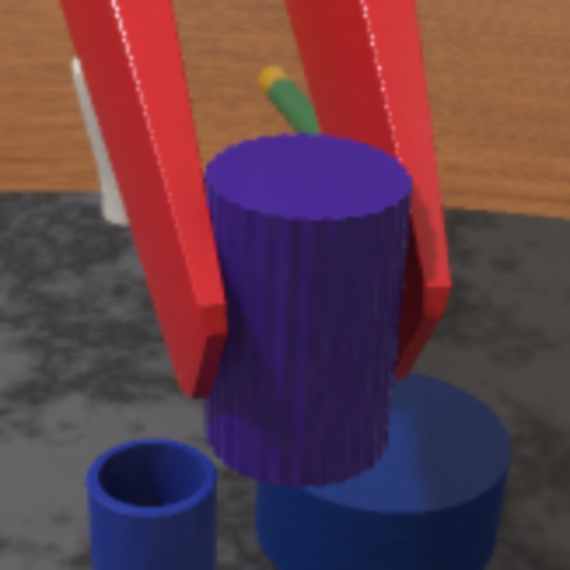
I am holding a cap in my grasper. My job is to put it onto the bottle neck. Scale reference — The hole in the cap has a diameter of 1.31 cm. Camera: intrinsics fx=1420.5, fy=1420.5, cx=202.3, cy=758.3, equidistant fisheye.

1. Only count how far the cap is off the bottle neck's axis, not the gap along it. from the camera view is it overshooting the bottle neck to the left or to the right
to the right
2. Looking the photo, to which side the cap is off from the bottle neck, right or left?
Right
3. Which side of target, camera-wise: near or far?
Far.
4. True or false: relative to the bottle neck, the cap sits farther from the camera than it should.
True
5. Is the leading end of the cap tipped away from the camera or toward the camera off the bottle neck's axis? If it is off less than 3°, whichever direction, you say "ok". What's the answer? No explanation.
ok
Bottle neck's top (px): x=151, y=474
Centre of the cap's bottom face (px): x=296, y=432
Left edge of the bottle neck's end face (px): x=86, y=474
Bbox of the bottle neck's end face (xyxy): [86, 437, 217, 514]
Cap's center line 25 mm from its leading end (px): x=308, y=193
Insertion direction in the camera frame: [0.00, 0.67, 0.74]
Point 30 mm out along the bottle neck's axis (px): x=143, y=178
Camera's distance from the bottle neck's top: 13.2 cm
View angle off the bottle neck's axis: 54°
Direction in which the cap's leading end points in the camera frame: [0.00, 0.66, 0.75]
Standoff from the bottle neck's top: 1.8 mm
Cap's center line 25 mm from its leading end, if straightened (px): x=307, y=191
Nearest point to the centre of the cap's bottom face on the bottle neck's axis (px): x=151, y=458
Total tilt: 1°
